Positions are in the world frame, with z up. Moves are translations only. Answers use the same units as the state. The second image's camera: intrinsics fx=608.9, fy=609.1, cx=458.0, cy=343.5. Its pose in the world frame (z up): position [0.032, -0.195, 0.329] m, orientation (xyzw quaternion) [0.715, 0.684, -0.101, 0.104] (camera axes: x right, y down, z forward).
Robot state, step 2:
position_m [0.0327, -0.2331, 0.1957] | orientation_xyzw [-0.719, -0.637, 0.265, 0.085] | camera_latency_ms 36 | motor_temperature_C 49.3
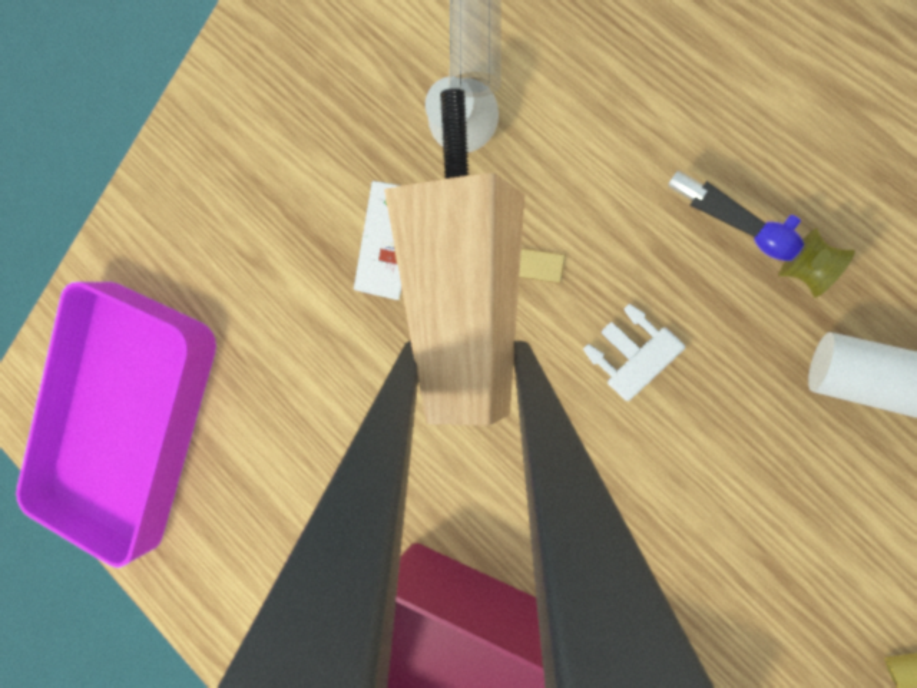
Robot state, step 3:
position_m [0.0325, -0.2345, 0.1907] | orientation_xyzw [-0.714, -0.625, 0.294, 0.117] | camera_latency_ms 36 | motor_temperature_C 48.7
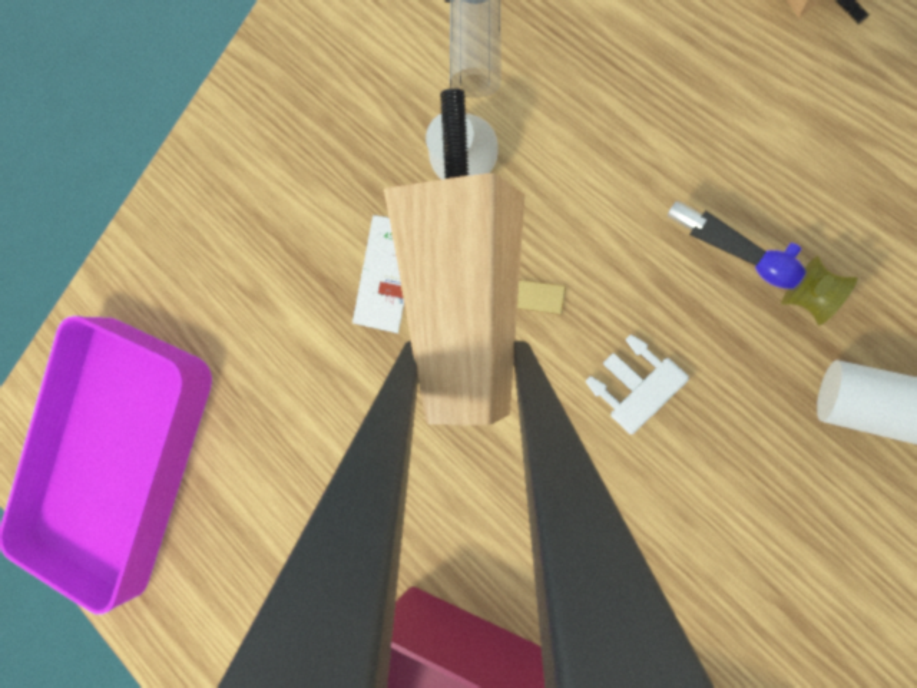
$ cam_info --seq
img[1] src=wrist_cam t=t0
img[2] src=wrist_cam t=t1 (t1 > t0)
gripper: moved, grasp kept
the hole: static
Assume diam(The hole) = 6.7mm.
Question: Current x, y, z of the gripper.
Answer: [0.0325, -0.2345, 0.1907]
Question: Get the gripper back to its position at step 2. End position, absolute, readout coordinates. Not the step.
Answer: [0.0327, -0.2331, 0.1957]
